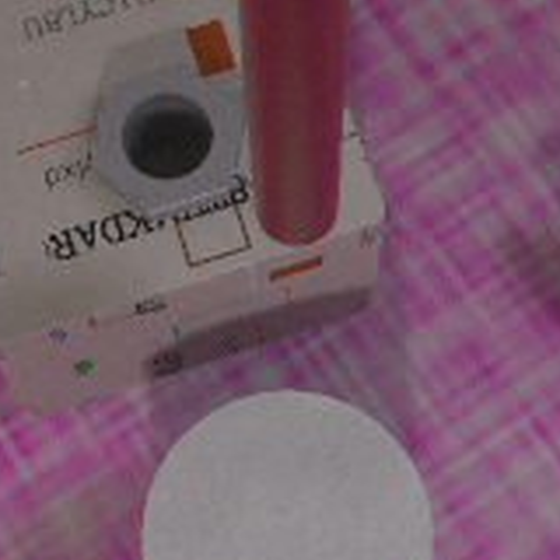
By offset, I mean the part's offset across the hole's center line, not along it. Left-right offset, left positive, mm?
-16 mm

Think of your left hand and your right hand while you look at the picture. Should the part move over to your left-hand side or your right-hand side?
It should move over to the left-hand side.

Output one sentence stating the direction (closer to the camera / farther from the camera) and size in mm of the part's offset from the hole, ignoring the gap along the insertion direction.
The part is 20 mm closer to the camera.
